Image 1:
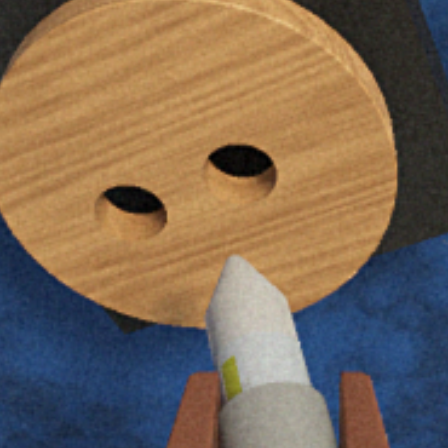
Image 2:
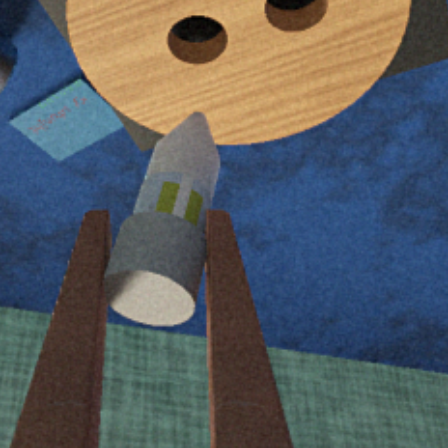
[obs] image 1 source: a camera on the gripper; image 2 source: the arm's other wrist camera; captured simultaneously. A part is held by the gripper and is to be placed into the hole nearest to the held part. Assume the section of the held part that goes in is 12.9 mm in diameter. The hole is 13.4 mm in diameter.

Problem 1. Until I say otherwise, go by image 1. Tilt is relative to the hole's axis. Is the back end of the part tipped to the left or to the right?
right

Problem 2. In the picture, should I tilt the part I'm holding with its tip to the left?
No

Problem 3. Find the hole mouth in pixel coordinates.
[239, 174]

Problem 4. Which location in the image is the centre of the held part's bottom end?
[234, 262]

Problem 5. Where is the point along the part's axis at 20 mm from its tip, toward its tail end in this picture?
[256, 355]

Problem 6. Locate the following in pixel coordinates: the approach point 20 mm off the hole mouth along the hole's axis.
[234, 250]

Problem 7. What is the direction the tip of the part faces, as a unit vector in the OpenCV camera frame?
[-0.21, -0.73, 0.65]

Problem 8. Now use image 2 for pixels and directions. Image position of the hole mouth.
[197, 40]

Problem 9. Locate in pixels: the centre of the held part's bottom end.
[198, 117]

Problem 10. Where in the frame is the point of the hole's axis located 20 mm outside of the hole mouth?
[199, 102]

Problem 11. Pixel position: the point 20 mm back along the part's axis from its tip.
[177, 191]

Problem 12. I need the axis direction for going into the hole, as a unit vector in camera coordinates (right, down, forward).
[0.00, -0.75, 0.66]

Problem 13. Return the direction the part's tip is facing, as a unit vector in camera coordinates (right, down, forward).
[0.21, -0.73, 0.65]

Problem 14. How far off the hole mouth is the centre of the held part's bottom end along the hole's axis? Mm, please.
23.7 mm

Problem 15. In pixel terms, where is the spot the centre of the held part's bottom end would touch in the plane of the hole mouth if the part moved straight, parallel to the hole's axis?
[196, 42]

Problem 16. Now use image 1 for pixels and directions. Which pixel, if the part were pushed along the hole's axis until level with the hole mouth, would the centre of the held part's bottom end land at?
[241, 171]

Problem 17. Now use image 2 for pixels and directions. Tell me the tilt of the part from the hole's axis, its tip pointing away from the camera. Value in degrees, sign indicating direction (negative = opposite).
1
